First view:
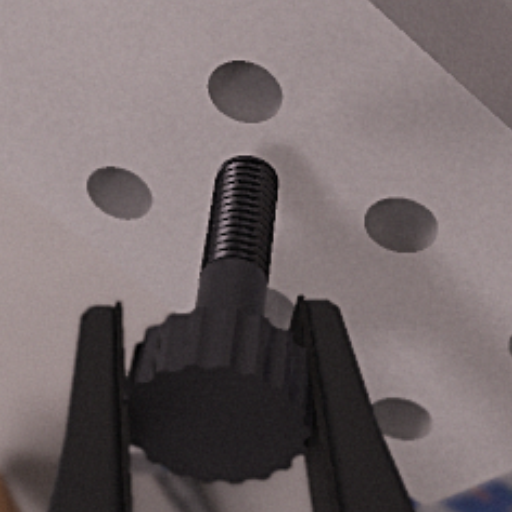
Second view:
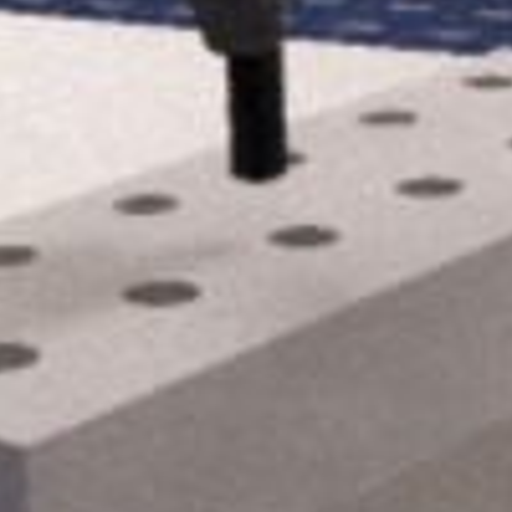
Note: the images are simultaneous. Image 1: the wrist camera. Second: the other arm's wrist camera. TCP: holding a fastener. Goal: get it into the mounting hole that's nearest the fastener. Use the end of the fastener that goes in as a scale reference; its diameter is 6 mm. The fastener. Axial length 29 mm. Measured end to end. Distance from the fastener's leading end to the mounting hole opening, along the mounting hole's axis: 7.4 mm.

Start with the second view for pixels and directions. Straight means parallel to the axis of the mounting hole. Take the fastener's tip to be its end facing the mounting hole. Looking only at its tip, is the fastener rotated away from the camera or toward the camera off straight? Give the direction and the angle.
Away from the camera, 9.0°
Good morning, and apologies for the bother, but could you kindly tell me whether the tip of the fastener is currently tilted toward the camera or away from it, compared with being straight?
Away
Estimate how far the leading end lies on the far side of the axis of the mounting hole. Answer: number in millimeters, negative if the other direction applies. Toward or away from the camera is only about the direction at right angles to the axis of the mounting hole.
-2.2
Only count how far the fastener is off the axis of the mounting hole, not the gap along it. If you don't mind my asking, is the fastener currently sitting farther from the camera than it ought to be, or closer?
closer
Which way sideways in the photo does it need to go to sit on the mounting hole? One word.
right
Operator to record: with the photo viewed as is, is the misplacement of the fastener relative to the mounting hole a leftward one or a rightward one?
Leftward
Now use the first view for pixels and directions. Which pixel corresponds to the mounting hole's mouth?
(244, 92)
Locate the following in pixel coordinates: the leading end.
(247, 177)
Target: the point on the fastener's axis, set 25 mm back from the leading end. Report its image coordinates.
(219, 389)
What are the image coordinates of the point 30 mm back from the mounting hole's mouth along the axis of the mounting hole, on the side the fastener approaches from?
(151, 316)
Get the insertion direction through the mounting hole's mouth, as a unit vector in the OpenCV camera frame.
[0.28, -0.60, 0.75]
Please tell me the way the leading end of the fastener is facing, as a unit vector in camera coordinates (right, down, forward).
[0.12, -0.62, 0.78]
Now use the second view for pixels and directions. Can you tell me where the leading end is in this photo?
(259, 171)
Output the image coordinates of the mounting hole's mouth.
(303, 237)
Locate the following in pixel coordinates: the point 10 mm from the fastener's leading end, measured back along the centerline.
(255, 76)
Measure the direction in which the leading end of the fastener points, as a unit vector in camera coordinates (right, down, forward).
[0.06, 0.91, 0.40]
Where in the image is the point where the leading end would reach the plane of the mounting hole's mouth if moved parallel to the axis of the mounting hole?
(261, 244)
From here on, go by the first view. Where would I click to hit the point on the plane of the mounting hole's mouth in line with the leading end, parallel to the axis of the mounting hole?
(265, 129)
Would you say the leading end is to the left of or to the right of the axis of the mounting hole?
right
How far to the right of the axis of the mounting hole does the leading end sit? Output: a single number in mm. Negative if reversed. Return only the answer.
3.2
